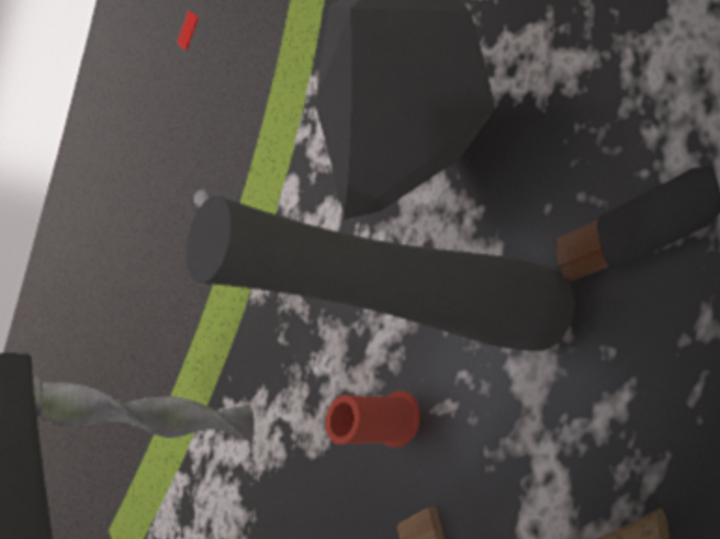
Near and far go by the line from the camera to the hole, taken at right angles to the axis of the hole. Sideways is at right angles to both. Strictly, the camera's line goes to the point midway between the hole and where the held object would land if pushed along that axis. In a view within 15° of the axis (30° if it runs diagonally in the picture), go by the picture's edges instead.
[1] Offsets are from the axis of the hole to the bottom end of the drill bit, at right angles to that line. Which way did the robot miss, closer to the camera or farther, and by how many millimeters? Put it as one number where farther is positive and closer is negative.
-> -4 mm
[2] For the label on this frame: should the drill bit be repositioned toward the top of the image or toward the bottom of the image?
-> Top
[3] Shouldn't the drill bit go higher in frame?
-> Yes
